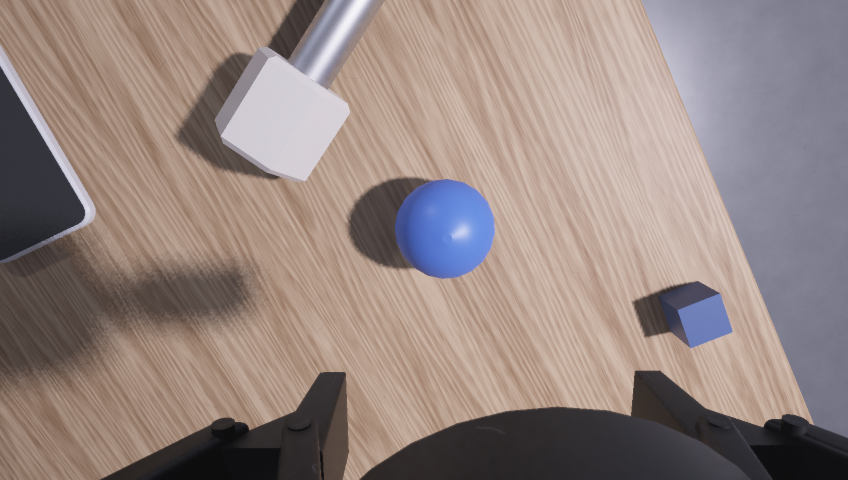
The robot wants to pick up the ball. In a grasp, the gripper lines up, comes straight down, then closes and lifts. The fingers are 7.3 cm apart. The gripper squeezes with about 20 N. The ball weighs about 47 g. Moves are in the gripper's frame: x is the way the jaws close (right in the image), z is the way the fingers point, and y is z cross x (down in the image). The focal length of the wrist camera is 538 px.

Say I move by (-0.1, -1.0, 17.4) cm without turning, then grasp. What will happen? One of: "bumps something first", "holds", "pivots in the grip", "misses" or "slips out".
holds
